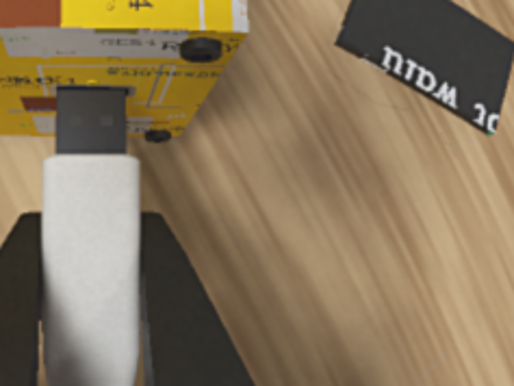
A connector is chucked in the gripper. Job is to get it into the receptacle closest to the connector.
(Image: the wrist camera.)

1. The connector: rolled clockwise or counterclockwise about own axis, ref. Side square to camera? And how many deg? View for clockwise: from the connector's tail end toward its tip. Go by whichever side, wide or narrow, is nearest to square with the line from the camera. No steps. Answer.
0°

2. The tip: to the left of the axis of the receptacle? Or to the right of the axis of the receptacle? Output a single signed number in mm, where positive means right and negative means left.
0

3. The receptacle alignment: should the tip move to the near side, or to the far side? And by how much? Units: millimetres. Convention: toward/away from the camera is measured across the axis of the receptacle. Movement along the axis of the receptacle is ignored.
0 mm
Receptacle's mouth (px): (92, 90)
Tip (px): (91, 92)
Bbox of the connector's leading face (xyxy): [56, 88, 126, 95]
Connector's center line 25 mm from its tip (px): (91, 235)
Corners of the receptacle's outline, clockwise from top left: (55, 86), (129, 87), (128, 95), (56, 94)

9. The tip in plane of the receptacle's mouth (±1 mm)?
Yes
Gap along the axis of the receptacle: 0 mm
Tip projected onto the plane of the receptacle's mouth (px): (91, 90)
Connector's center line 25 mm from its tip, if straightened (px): (89, 236)
